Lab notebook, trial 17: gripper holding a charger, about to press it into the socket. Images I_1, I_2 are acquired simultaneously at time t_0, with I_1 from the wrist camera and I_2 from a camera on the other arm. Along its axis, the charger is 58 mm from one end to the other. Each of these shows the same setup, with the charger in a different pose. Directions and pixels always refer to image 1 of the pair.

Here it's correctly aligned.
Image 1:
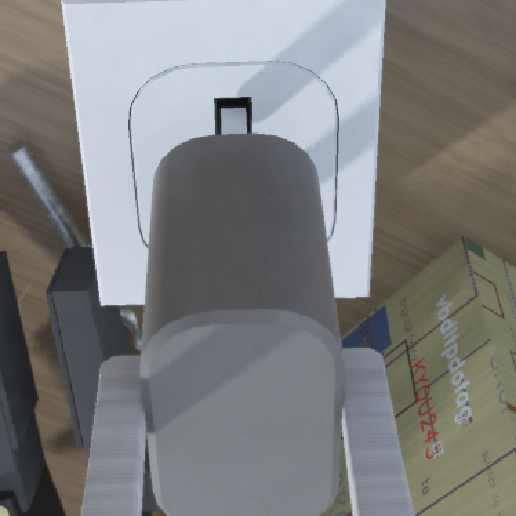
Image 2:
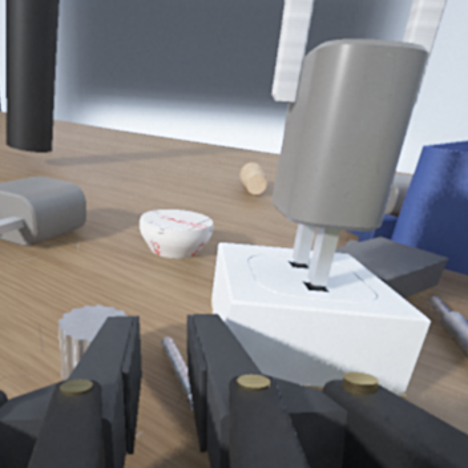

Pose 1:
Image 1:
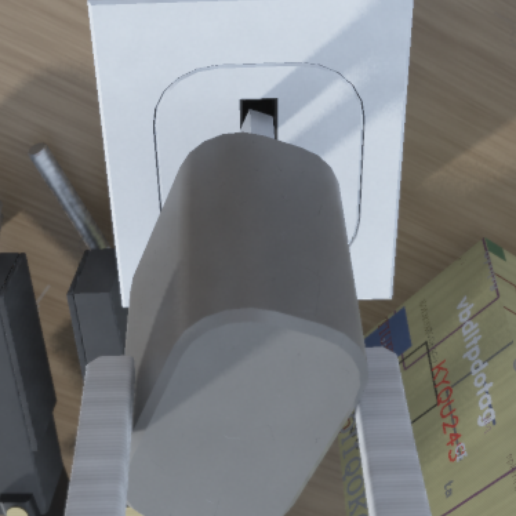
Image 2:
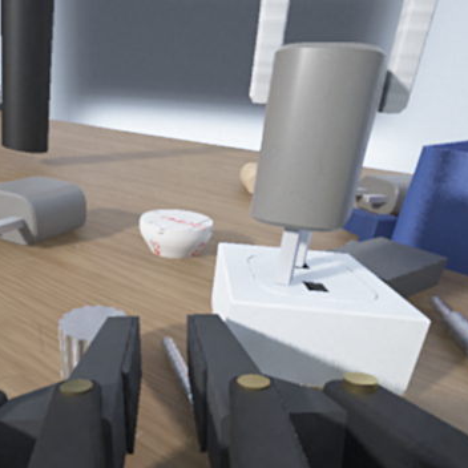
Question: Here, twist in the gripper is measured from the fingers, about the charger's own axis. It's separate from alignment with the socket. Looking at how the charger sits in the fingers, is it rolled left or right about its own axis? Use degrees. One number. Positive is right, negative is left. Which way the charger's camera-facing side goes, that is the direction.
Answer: 23
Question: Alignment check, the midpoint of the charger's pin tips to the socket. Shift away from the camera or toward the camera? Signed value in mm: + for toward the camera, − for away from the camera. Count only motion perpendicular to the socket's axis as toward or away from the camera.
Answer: 0
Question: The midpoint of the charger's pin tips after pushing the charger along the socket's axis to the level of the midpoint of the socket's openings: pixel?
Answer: (230, 177)
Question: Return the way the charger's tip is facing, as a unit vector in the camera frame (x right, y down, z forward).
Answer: [-0.02, -0.60, 0.80]
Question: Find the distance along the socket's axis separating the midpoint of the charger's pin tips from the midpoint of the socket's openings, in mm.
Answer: 0

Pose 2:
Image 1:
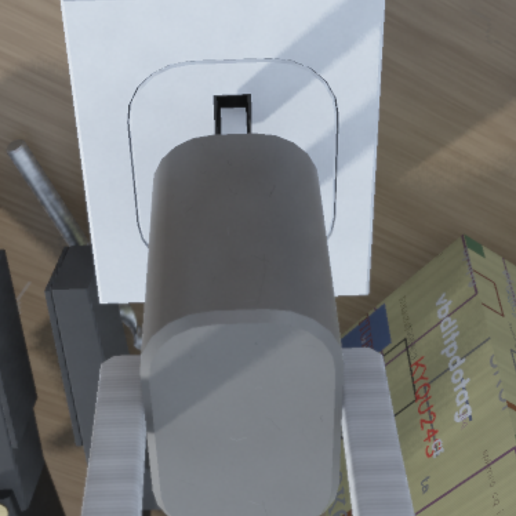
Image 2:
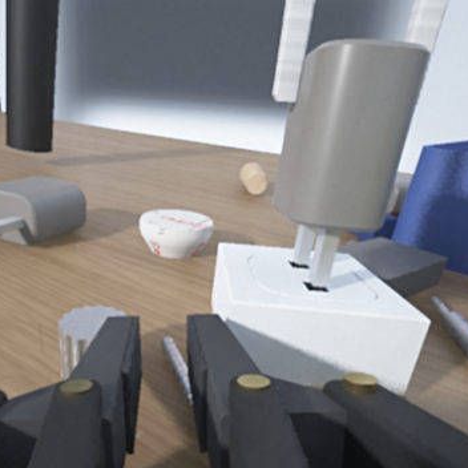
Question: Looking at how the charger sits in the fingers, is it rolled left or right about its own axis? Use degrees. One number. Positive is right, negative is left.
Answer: 0
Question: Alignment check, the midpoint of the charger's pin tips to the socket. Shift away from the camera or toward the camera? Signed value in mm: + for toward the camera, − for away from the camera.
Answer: 1
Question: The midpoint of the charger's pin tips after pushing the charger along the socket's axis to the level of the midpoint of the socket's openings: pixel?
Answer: (235, 174)
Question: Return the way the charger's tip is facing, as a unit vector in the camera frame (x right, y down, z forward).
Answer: [-0.02, -0.60, 0.80]
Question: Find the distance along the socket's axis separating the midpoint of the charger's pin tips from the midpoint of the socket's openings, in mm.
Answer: 1

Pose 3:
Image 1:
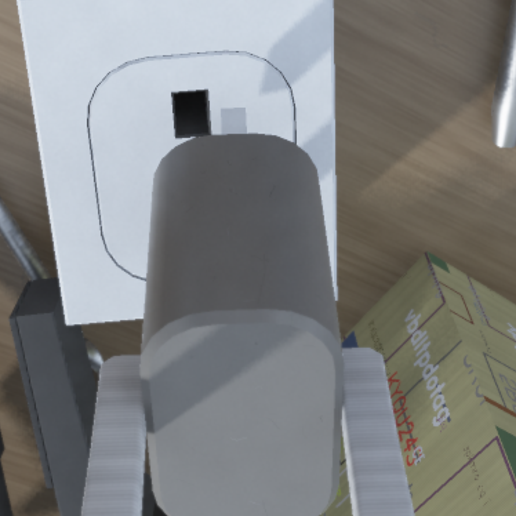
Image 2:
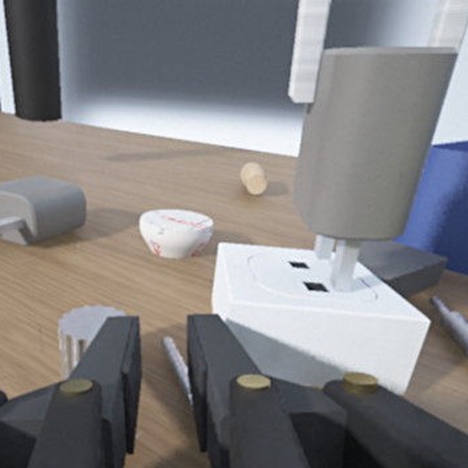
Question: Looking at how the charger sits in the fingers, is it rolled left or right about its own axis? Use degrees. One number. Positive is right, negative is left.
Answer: 0
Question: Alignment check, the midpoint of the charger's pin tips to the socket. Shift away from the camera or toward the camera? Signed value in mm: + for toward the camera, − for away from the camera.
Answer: 1
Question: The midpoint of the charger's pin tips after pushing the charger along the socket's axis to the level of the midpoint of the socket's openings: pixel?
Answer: (234, 172)
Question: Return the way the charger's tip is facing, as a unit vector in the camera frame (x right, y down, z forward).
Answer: [-0.02, -0.60, 0.80]
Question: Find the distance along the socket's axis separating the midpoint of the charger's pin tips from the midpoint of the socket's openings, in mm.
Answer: 2

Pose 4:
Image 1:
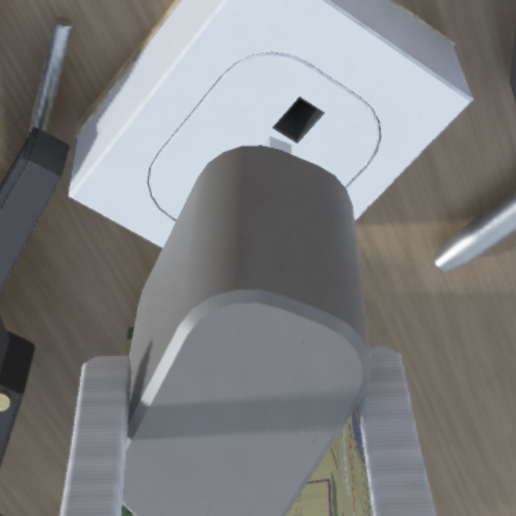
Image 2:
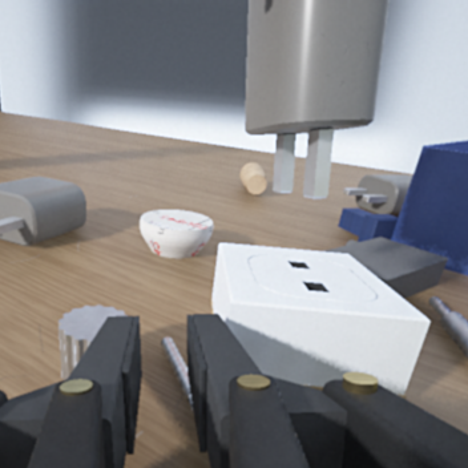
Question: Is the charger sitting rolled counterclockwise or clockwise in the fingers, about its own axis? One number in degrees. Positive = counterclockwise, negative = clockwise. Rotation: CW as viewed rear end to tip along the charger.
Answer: -26
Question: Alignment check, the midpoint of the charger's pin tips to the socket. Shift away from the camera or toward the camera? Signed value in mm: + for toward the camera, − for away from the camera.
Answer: -7
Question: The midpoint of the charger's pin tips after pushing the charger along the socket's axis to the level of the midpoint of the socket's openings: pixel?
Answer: (241, 133)
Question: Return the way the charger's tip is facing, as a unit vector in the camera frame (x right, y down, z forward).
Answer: [0.03, -0.50, 0.87]
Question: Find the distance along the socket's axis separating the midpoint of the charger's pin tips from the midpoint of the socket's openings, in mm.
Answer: 24

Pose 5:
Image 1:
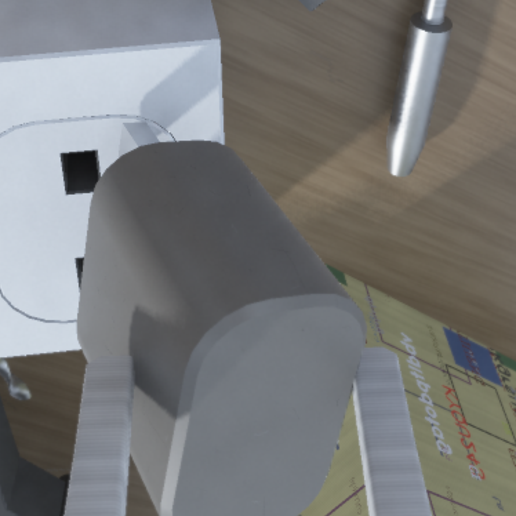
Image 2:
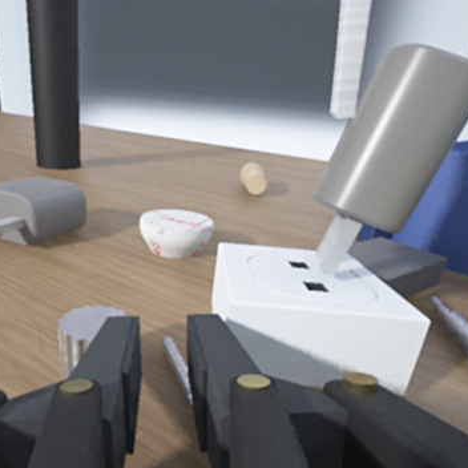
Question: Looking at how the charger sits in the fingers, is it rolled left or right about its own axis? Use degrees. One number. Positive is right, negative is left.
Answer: 12
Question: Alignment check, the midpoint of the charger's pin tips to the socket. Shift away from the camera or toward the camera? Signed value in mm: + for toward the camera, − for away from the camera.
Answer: -7
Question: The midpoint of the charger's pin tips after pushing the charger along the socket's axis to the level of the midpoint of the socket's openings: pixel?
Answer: (122, 189)
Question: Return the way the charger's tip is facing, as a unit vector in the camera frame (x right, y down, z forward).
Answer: [-0.39, -0.53, 0.75]
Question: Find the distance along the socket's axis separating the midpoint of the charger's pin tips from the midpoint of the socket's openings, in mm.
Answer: 2
